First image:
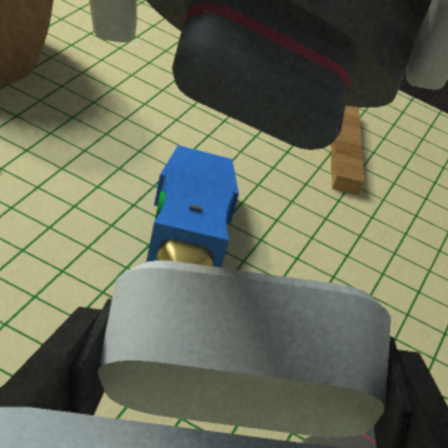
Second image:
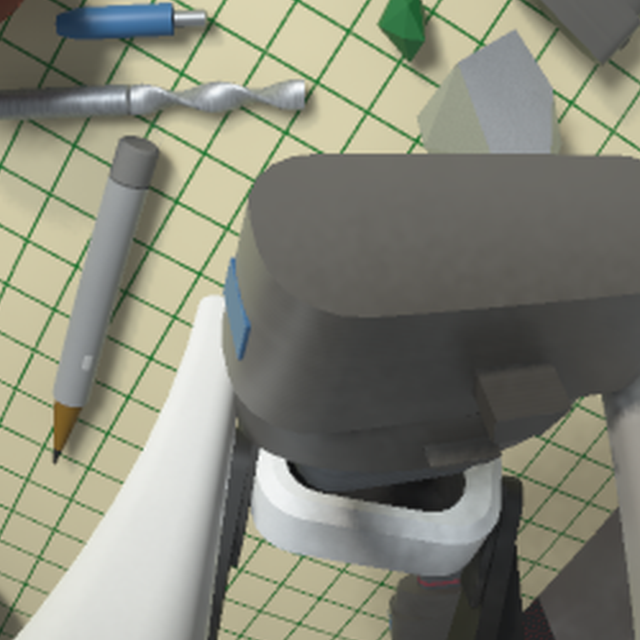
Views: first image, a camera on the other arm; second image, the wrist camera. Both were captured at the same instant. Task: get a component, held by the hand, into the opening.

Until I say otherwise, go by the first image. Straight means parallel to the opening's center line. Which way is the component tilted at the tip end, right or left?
Left
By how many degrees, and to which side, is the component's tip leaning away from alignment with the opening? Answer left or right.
4 degrees, left
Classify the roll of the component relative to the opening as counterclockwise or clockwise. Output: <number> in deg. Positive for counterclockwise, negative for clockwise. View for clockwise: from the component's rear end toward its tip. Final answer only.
+23
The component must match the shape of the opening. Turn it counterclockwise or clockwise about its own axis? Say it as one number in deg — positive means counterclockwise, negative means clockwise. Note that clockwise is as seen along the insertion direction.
-23
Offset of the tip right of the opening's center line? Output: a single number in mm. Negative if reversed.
-2.2
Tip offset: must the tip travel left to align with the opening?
No
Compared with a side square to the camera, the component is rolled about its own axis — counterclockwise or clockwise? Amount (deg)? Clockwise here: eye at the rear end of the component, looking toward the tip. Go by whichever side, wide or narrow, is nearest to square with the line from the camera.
Counterclockwise, 18°
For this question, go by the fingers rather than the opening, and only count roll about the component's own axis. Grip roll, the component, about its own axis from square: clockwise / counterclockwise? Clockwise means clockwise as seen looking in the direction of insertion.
Counterclockwise
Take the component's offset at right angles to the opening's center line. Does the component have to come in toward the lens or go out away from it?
out
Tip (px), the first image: (257, 108)
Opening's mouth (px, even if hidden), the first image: (245, 295)
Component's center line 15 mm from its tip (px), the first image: (275, 26)
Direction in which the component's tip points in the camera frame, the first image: [-0.18, 0.93, -0.32]
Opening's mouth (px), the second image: (376, 468)
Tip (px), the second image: (389, 452)
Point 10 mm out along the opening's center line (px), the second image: (389, 437)
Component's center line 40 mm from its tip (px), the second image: (496, 257)
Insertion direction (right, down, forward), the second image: [-0.22, 0.74, 0.64]
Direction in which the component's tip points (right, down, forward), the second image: [-0.28, 0.71, 0.64]
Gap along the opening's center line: 24.6 mm
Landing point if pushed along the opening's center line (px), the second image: (357, 530)
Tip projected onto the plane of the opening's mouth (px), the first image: (235, 258)
